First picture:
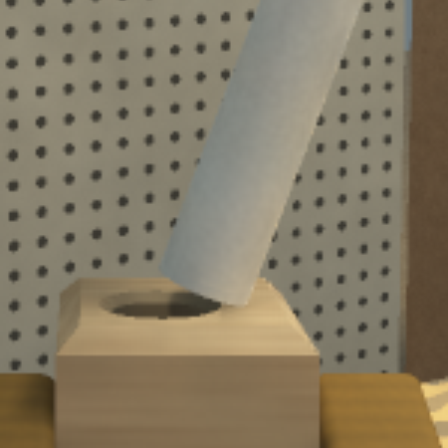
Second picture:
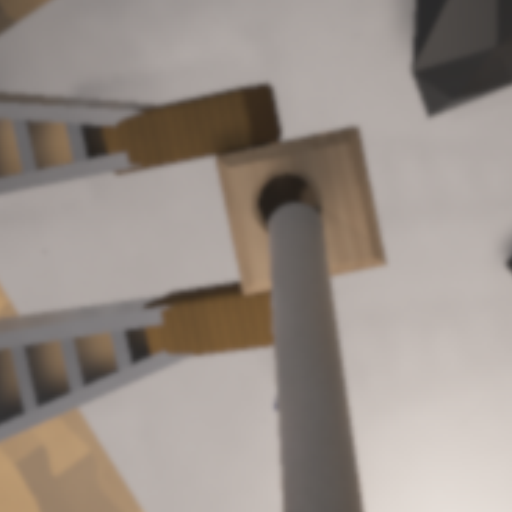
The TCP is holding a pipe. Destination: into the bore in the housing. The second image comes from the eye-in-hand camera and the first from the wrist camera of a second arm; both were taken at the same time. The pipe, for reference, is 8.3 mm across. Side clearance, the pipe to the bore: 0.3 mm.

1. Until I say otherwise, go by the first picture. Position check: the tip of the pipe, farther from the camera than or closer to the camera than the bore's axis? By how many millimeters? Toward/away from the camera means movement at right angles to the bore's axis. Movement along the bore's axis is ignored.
0.8 mm farther
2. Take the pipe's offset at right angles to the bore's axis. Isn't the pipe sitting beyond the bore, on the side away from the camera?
Yes
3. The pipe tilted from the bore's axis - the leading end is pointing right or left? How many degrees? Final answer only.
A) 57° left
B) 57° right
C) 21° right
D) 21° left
D
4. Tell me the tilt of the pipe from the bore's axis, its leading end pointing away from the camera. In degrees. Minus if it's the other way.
+1
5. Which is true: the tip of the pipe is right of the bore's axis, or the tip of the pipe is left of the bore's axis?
Right
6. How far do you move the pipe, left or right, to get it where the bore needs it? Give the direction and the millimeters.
3.8 mm left
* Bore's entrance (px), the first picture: [159, 304]
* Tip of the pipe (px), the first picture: [203, 284]
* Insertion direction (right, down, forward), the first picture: [0.00, 1.00, 0.00]
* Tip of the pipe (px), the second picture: [295, 228]
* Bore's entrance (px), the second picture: [287, 203]
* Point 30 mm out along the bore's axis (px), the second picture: [288, 220]
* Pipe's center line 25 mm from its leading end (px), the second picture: [303, 312]
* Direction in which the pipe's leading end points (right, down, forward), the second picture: [-0.02, -0.40, 0.91]
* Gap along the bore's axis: 1.6 mm
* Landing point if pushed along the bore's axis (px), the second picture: [295, 227]
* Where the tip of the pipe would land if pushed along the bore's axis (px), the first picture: [203, 302]
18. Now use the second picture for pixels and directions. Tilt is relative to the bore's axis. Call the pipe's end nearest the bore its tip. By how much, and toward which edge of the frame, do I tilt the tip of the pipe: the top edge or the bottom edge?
20° toward the bottom edge
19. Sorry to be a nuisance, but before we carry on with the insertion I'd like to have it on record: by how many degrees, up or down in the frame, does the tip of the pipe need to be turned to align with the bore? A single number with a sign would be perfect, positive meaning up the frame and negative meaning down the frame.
-20°
